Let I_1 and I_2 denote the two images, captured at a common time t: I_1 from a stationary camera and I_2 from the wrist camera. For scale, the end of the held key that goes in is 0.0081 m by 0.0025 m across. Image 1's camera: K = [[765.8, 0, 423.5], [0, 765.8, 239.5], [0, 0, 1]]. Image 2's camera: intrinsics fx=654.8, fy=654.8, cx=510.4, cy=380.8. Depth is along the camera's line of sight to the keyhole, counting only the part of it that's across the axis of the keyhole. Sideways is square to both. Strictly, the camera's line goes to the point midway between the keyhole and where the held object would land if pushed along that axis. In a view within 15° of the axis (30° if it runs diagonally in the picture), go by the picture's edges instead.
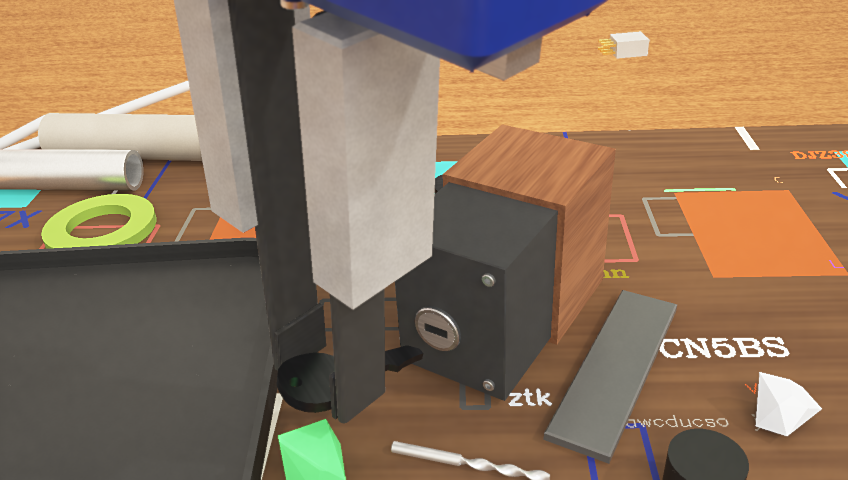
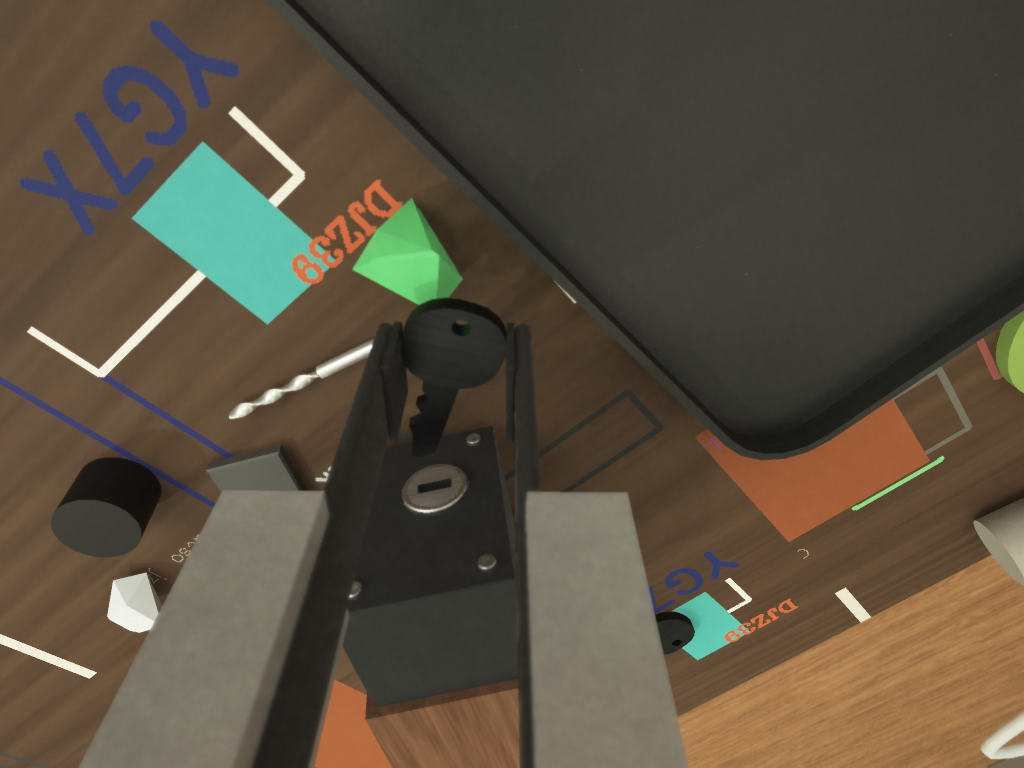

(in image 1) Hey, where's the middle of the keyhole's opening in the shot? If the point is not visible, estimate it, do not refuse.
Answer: (435, 330)
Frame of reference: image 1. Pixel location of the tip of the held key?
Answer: (420, 353)
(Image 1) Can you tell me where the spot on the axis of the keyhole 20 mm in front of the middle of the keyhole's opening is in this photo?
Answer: (402, 367)
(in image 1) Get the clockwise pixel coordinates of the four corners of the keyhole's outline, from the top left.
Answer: (424, 322), (447, 331), (447, 338), (424, 330)
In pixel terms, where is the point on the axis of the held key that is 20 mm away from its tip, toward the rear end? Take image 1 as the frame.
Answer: (365, 368)
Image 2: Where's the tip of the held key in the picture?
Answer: (416, 452)
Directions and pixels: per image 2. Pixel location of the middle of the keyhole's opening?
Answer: (434, 486)
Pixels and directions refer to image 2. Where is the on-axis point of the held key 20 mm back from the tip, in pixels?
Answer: (435, 398)
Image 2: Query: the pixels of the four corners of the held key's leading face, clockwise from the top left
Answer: (412, 447), (422, 449), (421, 457), (411, 455)
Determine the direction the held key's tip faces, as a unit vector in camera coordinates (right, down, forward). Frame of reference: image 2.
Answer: [-0.31, 0.68, 0.67]
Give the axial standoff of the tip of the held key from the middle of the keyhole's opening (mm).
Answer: 11.8 mm
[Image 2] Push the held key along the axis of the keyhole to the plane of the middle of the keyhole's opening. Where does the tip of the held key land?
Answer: (428, 486)
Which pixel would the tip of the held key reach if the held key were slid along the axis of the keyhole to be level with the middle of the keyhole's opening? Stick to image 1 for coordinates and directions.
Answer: (440, 332)
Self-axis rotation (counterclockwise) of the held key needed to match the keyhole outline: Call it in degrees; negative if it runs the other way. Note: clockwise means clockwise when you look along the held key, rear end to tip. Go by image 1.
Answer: 6
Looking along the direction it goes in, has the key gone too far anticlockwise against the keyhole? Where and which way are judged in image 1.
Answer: No
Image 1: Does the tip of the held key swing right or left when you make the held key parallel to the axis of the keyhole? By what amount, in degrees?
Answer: Left, 29 deg
